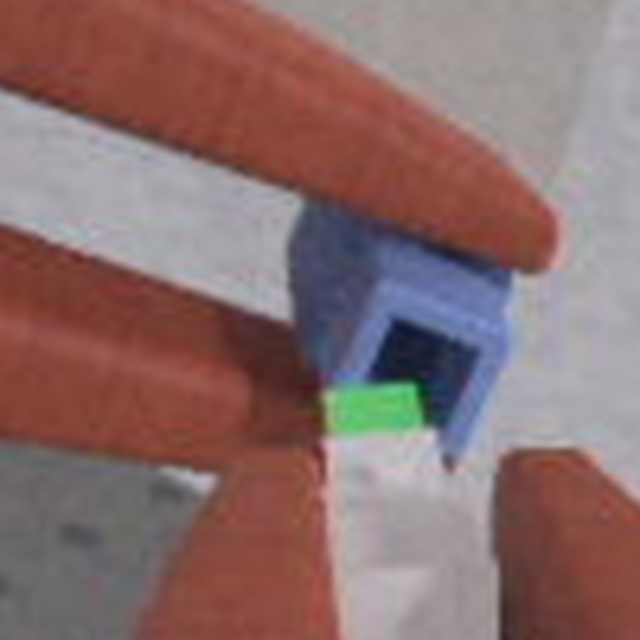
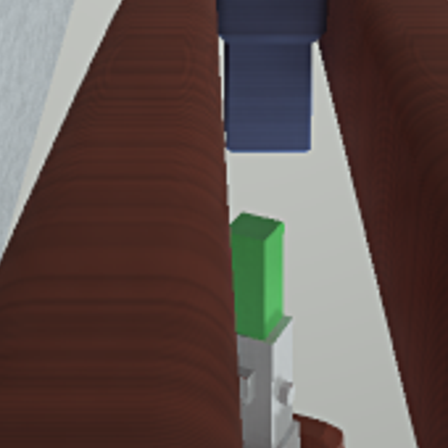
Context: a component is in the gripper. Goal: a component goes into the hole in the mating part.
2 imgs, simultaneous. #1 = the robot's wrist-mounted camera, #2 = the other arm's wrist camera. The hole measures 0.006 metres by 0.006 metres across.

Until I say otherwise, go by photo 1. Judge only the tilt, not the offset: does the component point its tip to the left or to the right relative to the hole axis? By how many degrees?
0°

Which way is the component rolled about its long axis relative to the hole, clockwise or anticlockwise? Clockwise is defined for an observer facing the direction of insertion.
Anticlockwise
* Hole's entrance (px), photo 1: (418, 375)
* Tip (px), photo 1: (371, 428)
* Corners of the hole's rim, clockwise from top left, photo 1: (393, 314), (482, 349), (443, 434), (355, 400)
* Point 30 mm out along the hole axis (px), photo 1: (465, 563)
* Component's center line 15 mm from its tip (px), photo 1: (388, 523)
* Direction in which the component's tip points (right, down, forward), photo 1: [0.01, -0.28, 0.96]
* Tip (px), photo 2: (252, 226)
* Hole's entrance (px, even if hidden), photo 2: (265, 137)
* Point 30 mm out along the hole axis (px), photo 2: (263, 385)
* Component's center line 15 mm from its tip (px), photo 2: (251, 352)
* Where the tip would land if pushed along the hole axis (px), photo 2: (253, 148)
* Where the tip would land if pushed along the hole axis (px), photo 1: (363, 379)
